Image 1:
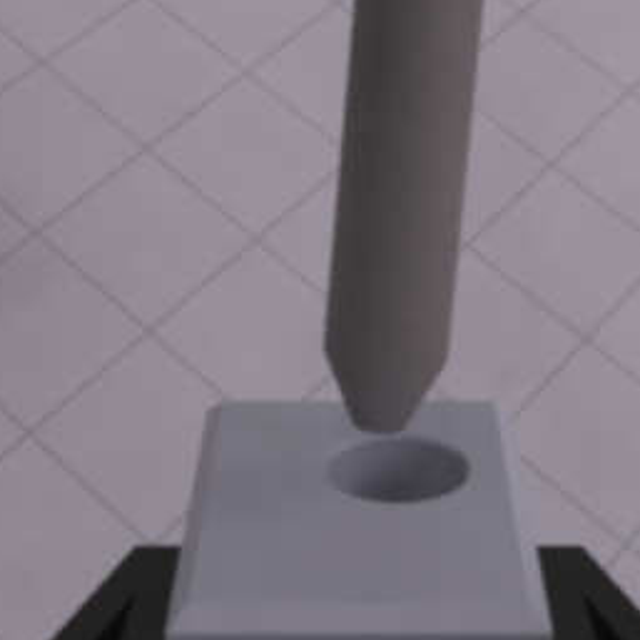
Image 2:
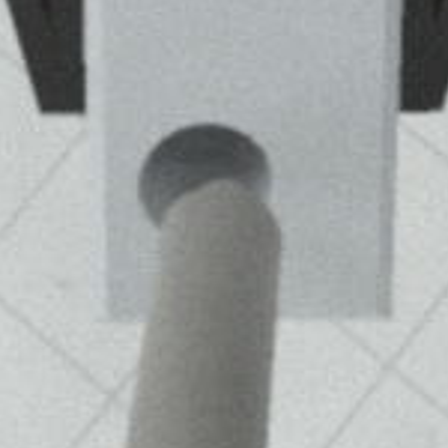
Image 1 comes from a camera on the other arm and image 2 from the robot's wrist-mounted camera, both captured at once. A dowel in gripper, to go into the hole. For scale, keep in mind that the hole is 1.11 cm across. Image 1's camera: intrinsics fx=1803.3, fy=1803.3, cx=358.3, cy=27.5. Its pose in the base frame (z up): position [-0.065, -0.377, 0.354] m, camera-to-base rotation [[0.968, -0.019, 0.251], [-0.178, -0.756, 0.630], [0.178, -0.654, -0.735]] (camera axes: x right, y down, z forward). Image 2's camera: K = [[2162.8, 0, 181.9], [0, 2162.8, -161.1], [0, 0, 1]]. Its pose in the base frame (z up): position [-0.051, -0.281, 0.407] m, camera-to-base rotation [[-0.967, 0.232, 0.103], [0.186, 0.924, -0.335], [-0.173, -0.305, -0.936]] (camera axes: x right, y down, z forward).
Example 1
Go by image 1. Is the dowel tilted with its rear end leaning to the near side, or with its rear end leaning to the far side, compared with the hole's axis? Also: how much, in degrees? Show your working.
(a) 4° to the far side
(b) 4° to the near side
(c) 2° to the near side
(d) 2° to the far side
If it were straight, the dowel would be seen about 65° from end-on
It's seen about 69° from end-on
Its rear end leans 69 - 65 = 4° to the far side, so its tip points to the near side
Answer: a

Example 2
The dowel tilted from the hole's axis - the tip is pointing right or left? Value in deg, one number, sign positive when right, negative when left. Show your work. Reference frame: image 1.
Tip at (378, 424)
30 mm back along its center line: (414, 44)
If it were straight, that would be at (379, 48)
The difference has a component of 35.3 px right
At about 13.42 px/mm, that's 35.3 / 13.42 = 2.6 mm
Its rear end leans asin(2.6 / 30) = 5° that way, so its tip points left
Answer: -5

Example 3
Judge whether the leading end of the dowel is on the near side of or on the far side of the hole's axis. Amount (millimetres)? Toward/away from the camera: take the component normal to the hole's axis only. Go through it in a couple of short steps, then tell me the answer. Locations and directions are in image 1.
Image 1: tip at (378, 424), hole at (396, 467)
Image 2: tip at (225, 200), hole at (207, 186)
Let g be the gap along the axis, d the offset away from image 1's camera, and s the offset to the right in image 1
s ≈ -1.4 mm
In image 1 it looks 3.2 mm out along the axis: 0.89 g + 0.45 d = 3.2
In image 2 it looks 1.2 mm out along the axis: 0.45 g + 0.89 d - 0.05 s = 1.2
Solving: g = 4.0 mm, d = -0.7 mm
Answer: 0.7 mm to the near side

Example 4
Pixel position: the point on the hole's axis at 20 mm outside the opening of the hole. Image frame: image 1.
(397, 224)

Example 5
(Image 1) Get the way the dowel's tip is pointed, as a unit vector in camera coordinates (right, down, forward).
[-0.09, 0.99, 0.15]

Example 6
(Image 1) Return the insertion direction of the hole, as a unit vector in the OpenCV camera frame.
[0.00, 0.97, 0.22]

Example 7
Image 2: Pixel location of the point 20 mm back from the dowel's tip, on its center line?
(208, 344)

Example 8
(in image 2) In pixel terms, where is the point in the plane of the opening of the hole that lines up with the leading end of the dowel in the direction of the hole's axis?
(224, 179)

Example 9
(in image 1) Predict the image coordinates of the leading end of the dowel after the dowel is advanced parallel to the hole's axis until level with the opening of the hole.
(378, 470)

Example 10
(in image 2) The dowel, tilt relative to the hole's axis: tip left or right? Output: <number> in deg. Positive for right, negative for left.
5

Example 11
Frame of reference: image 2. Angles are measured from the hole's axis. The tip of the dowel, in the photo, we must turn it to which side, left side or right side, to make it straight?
left

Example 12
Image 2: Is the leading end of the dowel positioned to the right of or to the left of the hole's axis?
Right
